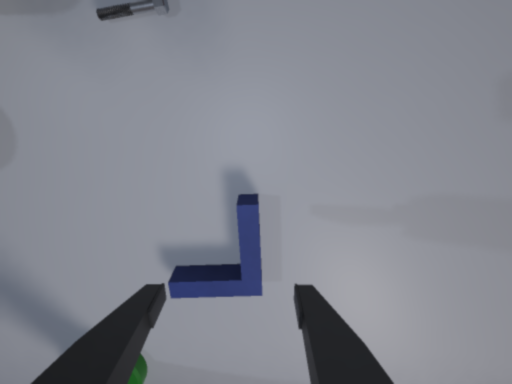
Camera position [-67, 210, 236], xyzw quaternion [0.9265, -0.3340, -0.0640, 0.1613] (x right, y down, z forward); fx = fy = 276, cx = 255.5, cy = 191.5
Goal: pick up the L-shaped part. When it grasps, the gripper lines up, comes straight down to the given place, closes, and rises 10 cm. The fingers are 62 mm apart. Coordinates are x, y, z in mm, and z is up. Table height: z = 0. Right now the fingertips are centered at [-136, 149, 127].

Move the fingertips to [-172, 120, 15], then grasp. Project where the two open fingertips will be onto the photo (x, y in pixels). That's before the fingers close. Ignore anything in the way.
[199, 248] and [267, 248]

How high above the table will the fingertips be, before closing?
15 mm

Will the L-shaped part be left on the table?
No.

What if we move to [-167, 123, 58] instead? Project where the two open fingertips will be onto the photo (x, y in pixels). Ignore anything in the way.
[191, 272] and [271, 272]

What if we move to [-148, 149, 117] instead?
[155, 289] and [273, 290]

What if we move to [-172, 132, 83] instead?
[167, 290] and [258, 291]

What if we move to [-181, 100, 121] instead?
[176, 375] and [281, 376]

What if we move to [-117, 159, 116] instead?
[184, 243] and [308, 243]

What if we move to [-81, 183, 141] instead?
[192, 177] and [364, 178]
